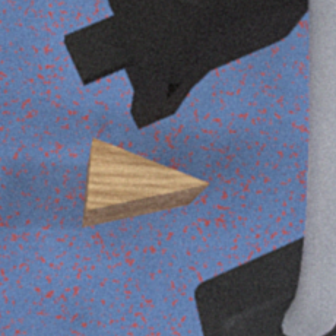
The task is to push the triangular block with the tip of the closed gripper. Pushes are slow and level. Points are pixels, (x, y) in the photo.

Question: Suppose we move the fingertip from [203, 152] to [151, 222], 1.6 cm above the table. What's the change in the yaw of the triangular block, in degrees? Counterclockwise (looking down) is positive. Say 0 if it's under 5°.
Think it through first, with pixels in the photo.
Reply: In the photo, it goes mostly down.
The center of mass is at [124, 188].
The push's line passes right of the center of mass.
Pushing down, right of the center of mass, turns it clockwise.
Answer: -62
